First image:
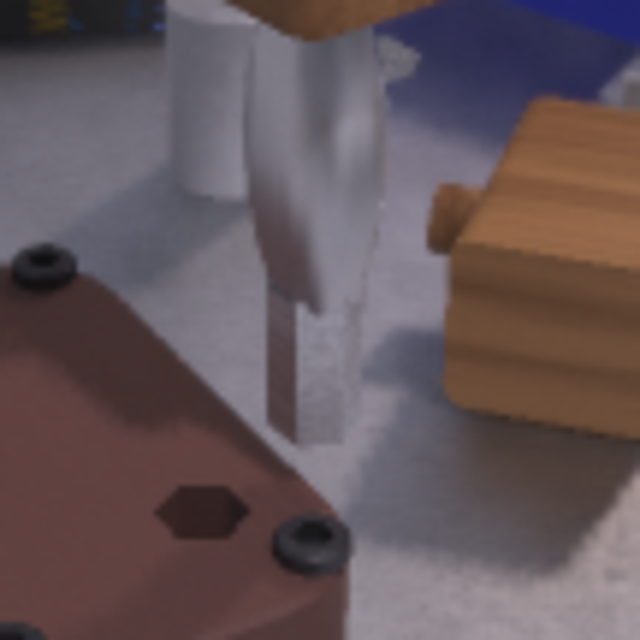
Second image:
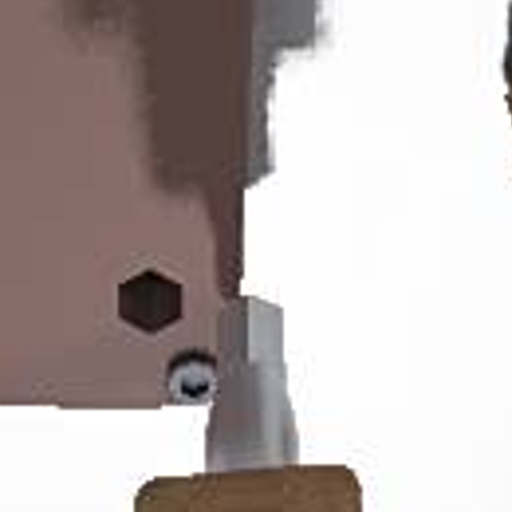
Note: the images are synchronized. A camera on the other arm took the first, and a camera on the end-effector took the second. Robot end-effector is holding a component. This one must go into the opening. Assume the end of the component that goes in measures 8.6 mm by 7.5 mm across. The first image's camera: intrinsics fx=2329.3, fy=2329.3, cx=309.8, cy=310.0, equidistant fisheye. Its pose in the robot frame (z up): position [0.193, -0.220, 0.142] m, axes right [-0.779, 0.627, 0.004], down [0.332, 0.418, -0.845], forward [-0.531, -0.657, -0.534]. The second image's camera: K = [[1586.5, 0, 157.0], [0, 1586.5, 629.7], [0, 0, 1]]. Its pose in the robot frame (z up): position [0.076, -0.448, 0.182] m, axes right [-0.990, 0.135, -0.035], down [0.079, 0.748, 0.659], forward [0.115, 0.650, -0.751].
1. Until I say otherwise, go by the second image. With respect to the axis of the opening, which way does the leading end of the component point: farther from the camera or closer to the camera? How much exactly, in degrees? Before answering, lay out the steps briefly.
If it were straight, the component would be seen about 30° from end-on
It's seen about 30° from end-on
Its rear end leans 30 - 30 = 0°
Final answer: 0 deg

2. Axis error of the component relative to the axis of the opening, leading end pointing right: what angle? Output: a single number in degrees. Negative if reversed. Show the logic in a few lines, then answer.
Leading end at (251, 323)
30 mm back along its center line: (253, 476)
If it were straight, that would be at (254, 476)
The difference has a component of 0.2 px left
At about 9.91 px/mm, that's 0.2 / 9.91 = 0.0 mm
Its rear end leans asin(0.0 / 30) = 0° that way
Final answer: 0

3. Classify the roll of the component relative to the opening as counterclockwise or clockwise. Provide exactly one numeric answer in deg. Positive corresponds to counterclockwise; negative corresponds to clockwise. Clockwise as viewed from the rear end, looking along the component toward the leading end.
7

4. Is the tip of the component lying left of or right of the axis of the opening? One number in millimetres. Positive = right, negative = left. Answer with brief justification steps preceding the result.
Leading end at (251, 323), opening at (150, 302)
Gap along the axis ≈ 5.3 mm
Pushed straight in, it lands at (251, 300)
Its miss has a component of 100.8 px right
Scale that way ≈ 8.48 px/mm
Offset = 100.8 / 8.48 = 11.9 mm
Final answer: 11.9

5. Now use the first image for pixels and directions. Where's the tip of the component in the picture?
(313, 422)

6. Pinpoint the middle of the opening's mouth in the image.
(202, 511)

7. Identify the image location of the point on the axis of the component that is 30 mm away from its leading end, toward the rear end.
(315, 128)

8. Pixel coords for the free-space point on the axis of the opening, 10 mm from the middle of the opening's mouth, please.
(199, 420)

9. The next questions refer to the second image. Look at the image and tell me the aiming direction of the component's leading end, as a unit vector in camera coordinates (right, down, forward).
[0.04, -0.66, 0.75]

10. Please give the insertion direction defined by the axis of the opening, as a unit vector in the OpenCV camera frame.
[0.04, -0.66, 0.75]

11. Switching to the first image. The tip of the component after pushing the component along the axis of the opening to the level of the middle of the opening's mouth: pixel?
(313, 469)
